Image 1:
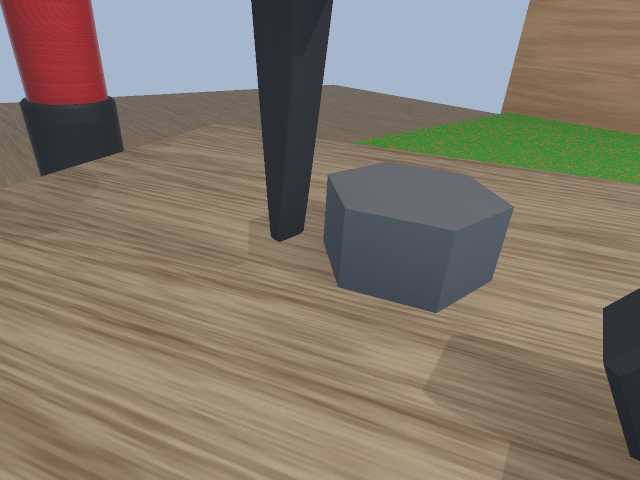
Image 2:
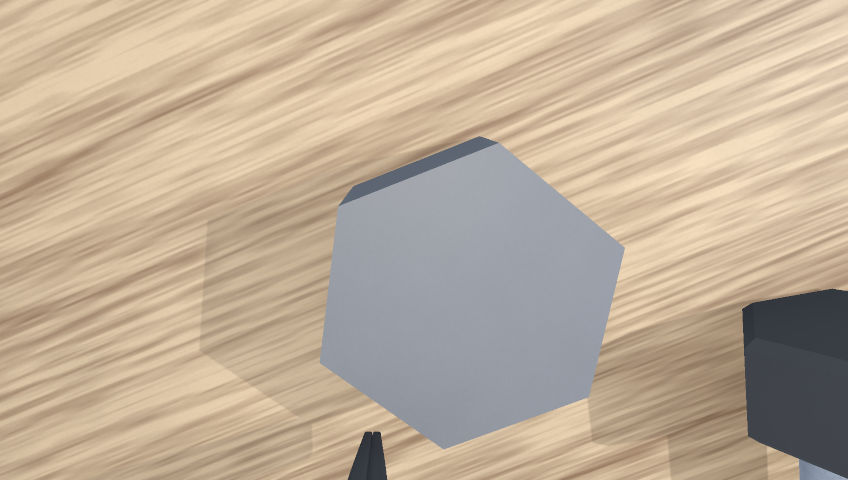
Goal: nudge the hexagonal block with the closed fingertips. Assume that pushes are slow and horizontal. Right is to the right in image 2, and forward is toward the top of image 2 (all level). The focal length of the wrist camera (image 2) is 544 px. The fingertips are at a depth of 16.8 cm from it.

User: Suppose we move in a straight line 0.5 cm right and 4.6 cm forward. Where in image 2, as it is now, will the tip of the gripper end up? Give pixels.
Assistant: (386, 308)

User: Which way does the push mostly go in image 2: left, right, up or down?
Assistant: up

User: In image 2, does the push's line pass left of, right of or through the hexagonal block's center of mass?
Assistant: Left of it

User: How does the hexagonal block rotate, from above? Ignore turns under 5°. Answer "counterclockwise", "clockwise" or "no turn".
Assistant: clockwise

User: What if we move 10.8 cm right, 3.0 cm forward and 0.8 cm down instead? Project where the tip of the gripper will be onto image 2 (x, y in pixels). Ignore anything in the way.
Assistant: (714, 345)

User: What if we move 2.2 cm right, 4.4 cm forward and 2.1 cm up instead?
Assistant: (449, 346)
